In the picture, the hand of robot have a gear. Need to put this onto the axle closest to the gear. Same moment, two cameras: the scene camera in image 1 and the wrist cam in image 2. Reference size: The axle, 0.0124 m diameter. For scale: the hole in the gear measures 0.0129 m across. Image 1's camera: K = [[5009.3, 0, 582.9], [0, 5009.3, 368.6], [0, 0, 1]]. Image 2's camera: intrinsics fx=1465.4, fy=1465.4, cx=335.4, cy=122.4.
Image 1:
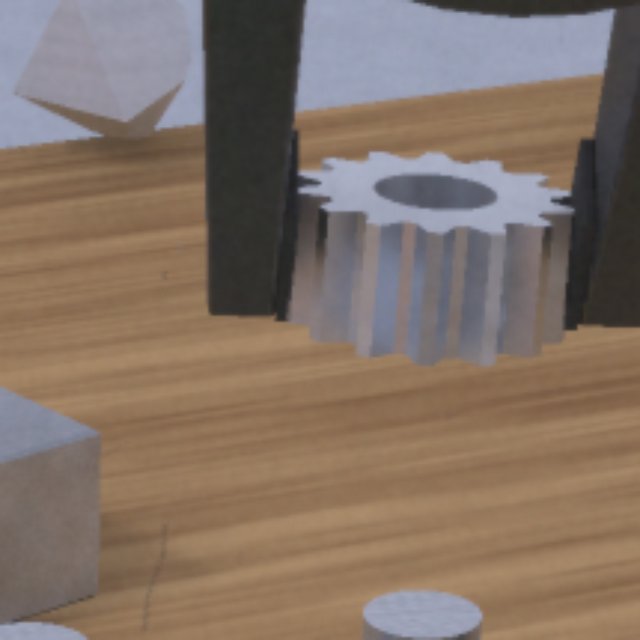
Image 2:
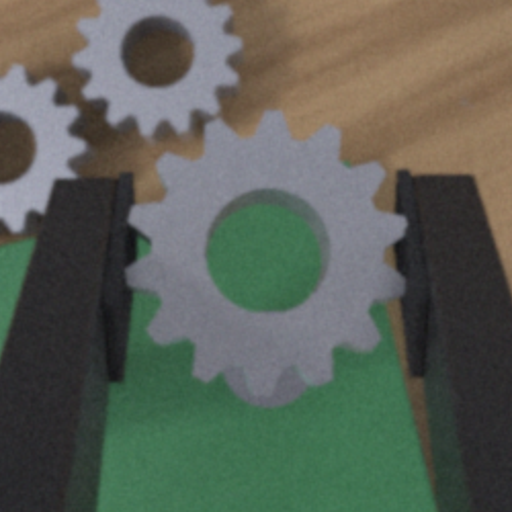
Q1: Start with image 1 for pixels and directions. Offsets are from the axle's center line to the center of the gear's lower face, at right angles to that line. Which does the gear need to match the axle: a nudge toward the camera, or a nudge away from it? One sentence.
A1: It needs a nudge toward the camera.

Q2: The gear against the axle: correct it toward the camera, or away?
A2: toward the camera

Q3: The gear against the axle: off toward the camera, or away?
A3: away

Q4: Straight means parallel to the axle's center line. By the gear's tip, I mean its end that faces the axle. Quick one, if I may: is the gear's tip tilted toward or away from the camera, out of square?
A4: Toward

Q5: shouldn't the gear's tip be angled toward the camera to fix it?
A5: no

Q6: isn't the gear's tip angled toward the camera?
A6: yes

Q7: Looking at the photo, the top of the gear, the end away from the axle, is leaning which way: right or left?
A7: right

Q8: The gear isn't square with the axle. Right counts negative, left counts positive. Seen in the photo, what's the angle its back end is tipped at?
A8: -2°

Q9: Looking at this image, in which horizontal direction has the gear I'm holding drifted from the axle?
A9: To the left.

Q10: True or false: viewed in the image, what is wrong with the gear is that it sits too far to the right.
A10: False
